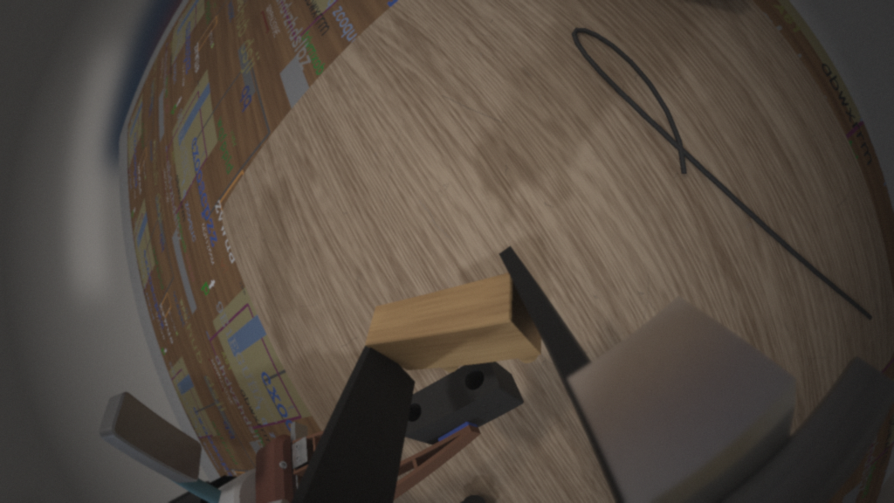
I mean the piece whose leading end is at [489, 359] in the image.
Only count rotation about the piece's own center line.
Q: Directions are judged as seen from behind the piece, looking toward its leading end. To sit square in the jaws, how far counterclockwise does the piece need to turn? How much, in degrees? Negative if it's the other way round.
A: 26
